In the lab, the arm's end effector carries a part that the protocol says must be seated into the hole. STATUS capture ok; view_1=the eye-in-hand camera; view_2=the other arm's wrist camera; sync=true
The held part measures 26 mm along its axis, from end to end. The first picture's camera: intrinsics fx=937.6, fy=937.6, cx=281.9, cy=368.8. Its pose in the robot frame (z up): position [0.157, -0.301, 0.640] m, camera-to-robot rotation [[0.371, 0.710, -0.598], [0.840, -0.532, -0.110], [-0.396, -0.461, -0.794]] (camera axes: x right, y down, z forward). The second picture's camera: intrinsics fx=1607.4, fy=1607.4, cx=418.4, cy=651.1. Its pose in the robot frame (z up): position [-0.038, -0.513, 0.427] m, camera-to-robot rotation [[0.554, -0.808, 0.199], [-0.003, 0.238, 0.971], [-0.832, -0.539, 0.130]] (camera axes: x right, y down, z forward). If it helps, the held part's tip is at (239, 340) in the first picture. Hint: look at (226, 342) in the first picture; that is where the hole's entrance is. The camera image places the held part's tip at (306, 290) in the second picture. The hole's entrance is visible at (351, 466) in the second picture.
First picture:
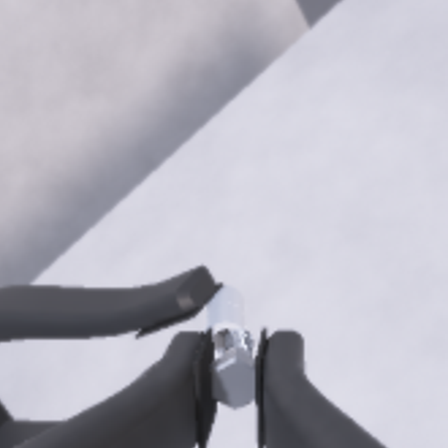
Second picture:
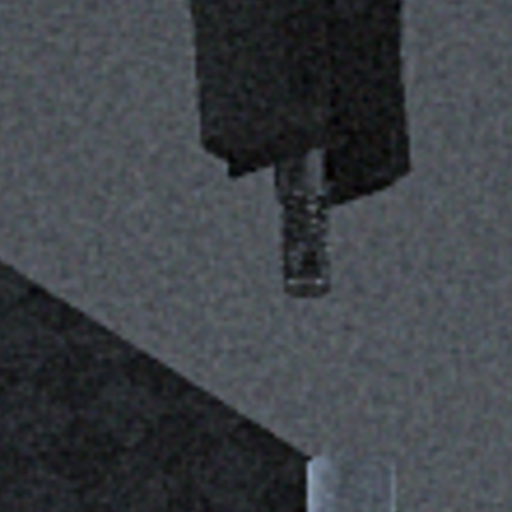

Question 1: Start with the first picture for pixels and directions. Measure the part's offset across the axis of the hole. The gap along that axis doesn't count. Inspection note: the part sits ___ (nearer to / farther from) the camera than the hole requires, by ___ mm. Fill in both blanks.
Nearer to, 9.3 mm
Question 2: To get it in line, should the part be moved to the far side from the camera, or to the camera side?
To the far side from the camera, 9.3 mm.
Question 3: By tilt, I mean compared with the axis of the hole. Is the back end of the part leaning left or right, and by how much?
Left, 3°
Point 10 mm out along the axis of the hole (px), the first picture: (226, 356)
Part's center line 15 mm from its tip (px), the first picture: (237, 365)
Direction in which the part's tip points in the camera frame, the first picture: [-0.01, -0.35, 0.94]
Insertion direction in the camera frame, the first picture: [-0.06, -0.36, 0.93]
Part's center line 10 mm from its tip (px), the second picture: (304, 215)
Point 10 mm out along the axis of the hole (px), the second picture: (352, 385)
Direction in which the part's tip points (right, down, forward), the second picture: [0.03, 0.99, -0.17]
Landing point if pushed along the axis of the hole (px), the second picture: (302, 485)
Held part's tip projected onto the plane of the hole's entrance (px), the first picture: (237, 305)
